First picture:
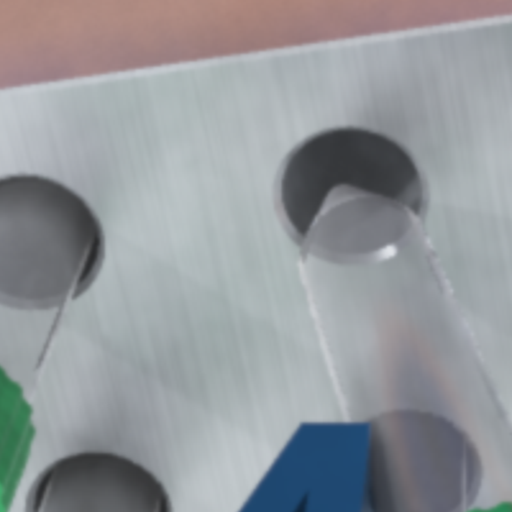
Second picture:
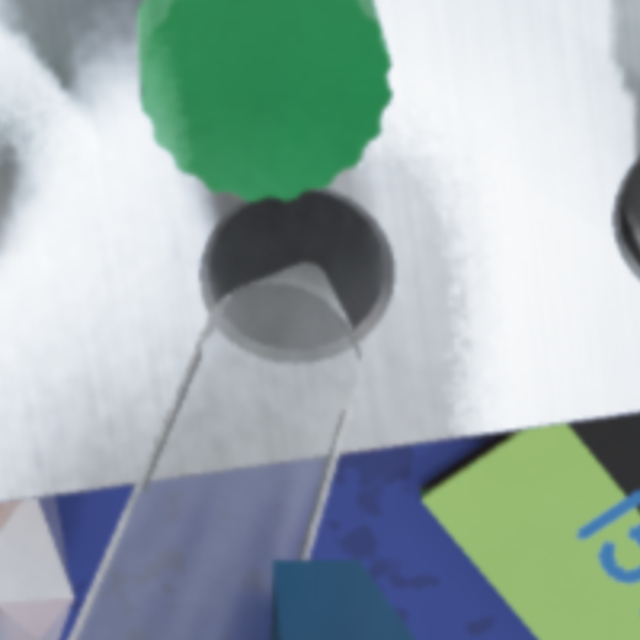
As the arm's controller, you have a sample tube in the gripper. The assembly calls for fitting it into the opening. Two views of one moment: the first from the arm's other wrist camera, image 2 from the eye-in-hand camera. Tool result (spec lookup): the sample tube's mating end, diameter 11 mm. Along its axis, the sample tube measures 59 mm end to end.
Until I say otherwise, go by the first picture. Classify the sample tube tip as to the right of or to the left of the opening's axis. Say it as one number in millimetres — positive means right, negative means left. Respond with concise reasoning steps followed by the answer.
Tip at (342, 198), opening at (351, 196)
Gap along the axis ≈ 0.5 mm
Pushed straight in, it lands at (342, 195)
Its miss has a component of 8.7 px left
Scale that way ≈ 11.21 px/mm
Offset = 8.7 / 11.21 = 0.8 mm
Final answer: -0.8
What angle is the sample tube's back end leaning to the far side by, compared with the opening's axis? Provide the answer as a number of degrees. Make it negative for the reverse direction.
-4
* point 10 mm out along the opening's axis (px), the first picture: (342, 260)
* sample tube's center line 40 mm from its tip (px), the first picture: (451, 487)
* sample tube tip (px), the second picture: (308, 280)
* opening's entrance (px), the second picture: (297, 275)
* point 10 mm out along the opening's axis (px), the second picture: (308, 349)
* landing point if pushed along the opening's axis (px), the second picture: (307, 276)
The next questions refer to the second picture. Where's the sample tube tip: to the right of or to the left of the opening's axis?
right
